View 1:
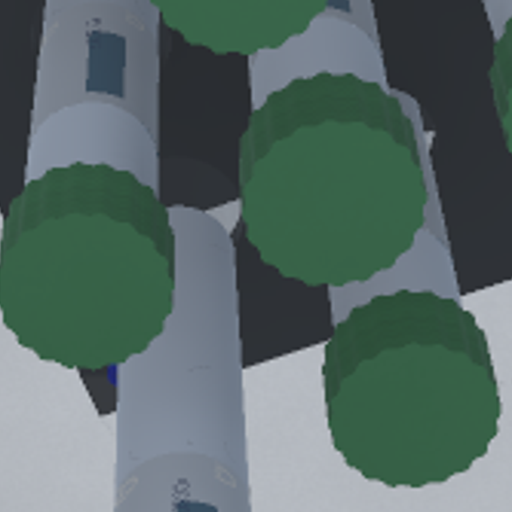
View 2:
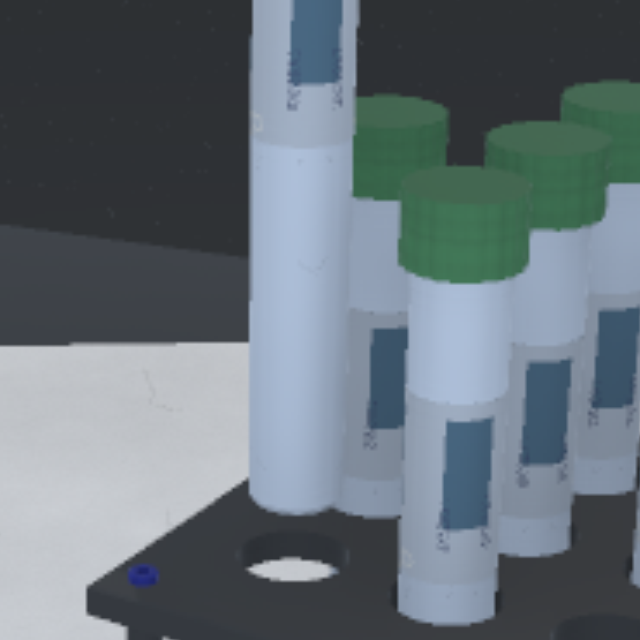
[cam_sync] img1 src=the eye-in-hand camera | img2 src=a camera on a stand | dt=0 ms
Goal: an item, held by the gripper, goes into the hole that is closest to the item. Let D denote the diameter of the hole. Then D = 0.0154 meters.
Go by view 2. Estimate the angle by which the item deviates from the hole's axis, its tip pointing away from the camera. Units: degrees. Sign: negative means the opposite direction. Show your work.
Tip at [295, 496]
50 mm back along its center line: [302, 133]
If it were straight, that would be at [301, 133]
The difference has a component of 0.5 px nearer to the camera
At about 2.27 px/mm, that's 0.5 / 2.27 = 0.2 mm
Its back end leans asin(0.2 / 50) = 0° that way
So: 0
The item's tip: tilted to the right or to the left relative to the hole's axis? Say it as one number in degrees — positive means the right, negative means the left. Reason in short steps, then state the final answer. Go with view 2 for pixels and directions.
Tip at [295, 496]
50 mm back along its center line: [302, 133]
If it were straight, that would be at [301, 133]
The difference has a component of 0.9 px to the right
At about 8.01 px/mm, that's 0.9 / 8.01 = 0.1 mm
Its back end leans asin(0.1 / 50) = 0° that way
So: 0
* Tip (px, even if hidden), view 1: [177, 253]
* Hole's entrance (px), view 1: [177, 218]
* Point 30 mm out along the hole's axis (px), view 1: [178, 351]
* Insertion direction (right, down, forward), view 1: [0.02, -0.62, 0.78]
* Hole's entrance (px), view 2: [293, 555]
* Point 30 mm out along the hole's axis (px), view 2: [296, 349]
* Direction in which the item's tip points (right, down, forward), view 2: [0.00, 0.89, 0.45]
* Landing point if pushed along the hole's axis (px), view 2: [294, 555]
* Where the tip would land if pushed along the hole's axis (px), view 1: [177, 216]
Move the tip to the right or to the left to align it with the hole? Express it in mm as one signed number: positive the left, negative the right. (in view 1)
0.0
